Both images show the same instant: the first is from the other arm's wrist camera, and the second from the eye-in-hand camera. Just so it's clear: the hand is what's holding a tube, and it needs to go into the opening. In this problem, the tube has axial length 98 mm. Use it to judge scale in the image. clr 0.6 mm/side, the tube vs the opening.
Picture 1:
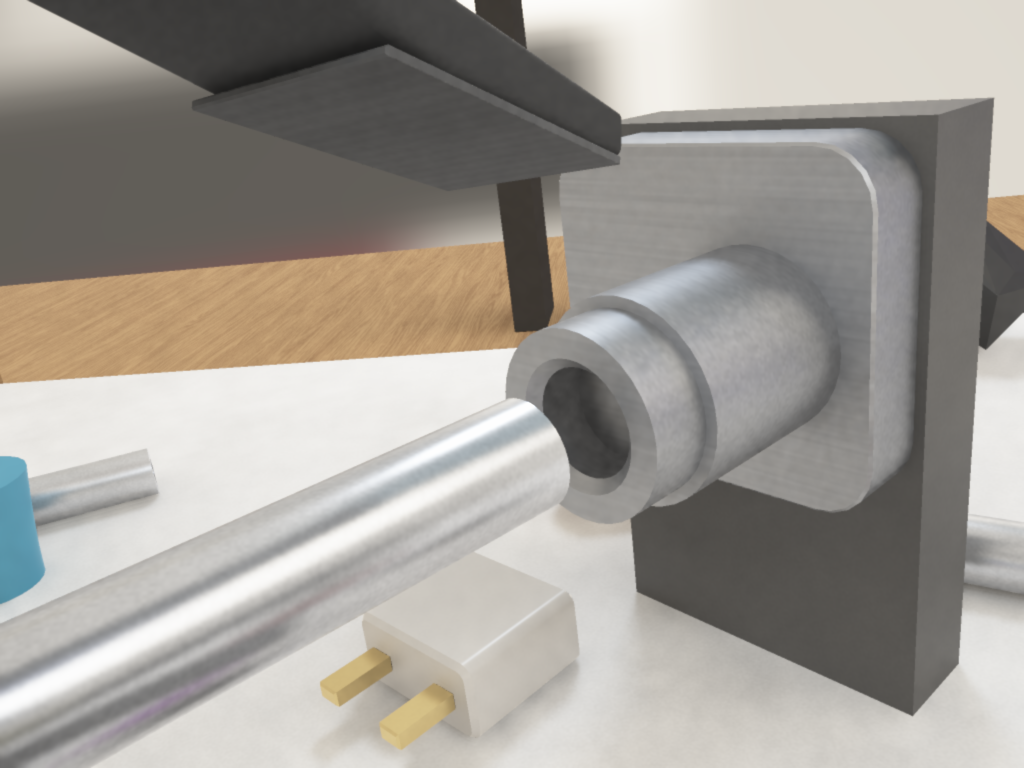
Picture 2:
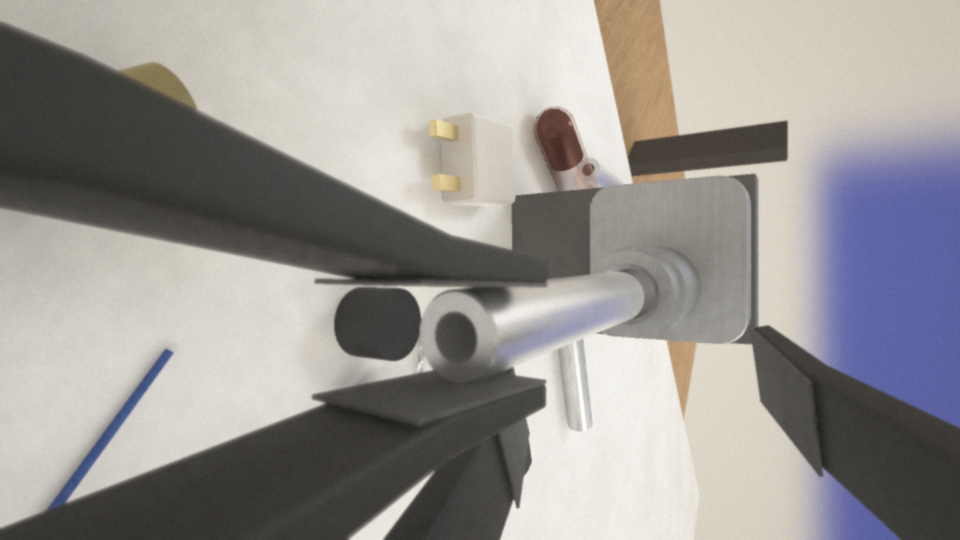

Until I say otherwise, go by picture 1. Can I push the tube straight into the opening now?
Yes. It's lined up and straight, so guide it straight in.
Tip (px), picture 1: (527, 453)
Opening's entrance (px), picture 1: (575, 427)
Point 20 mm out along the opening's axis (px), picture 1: (478, 476)
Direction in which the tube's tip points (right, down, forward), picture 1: [0.73, -0.32, 0.60]
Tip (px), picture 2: (618, 296)
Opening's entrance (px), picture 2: (628, 294)
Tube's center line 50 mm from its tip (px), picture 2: (562, 310)
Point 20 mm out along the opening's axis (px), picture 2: (610, 298)
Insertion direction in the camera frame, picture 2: [0.52, -0.03, 0.85]
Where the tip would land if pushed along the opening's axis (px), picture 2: (627, 294)
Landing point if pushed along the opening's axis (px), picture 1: (576, 429)

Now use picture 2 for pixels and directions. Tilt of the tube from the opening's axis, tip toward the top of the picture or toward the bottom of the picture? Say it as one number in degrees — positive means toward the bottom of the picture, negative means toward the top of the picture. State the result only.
0

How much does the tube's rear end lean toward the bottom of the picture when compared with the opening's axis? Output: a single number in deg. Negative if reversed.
0
